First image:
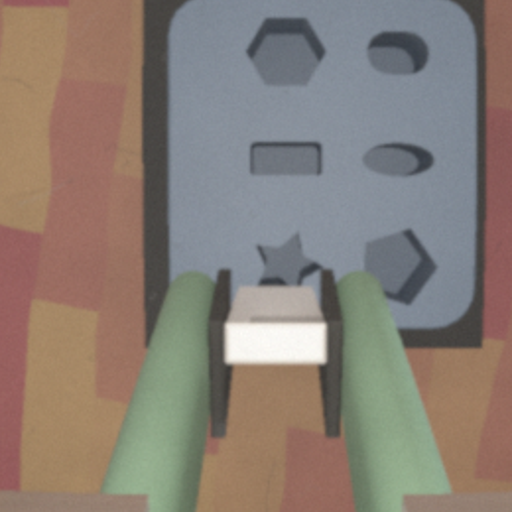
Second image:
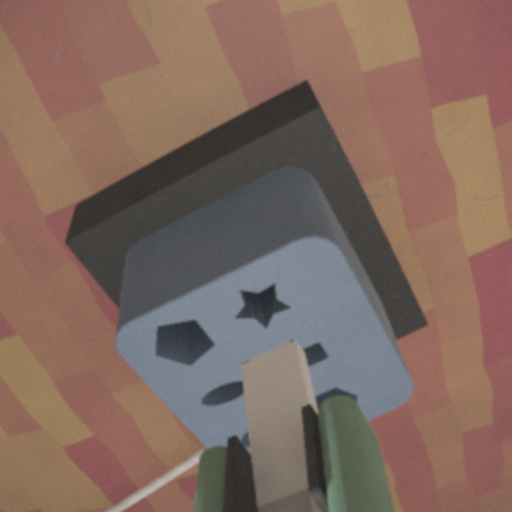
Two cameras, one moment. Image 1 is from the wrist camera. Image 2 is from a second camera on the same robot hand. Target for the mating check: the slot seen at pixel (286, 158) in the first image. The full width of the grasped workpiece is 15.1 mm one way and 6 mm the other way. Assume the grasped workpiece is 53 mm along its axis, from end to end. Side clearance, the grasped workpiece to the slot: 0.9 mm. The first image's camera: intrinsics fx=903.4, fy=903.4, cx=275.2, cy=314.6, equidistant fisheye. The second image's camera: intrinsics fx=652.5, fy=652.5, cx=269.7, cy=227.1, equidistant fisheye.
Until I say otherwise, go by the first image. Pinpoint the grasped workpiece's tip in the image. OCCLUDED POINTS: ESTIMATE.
(275, 300)
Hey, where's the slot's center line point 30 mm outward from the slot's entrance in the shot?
(287, 153)
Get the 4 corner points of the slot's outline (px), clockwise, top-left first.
(249, 142), (322, 142), (322, 175), (249, 175)
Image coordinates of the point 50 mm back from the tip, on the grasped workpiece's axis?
(275, 340)
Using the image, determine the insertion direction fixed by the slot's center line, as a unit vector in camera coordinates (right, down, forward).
[0.00, -0.14, 0.99]
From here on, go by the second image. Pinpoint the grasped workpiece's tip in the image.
(272, 356)
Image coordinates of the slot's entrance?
(299, 360)
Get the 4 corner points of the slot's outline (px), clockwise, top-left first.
(269, 364), (319, 341), (329, 357), (281, 379)
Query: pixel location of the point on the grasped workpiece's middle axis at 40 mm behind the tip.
(294, 485)
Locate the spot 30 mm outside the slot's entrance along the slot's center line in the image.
(315, 433)
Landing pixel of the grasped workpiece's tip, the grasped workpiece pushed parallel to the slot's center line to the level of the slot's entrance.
(261, 291)
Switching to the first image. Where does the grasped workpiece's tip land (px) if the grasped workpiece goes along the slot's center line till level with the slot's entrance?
(275, 286)
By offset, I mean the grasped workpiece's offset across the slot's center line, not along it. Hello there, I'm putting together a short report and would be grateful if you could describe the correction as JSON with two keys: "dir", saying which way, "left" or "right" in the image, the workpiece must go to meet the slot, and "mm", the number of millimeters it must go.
{"dir": "right", "mm": 2.5}
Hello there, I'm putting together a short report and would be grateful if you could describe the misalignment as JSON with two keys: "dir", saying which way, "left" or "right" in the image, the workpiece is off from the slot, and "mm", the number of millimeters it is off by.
{"dir": "left", "mm": 2.5}
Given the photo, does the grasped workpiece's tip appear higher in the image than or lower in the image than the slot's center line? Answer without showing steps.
Lower
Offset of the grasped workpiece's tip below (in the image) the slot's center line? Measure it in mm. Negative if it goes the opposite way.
+30.1
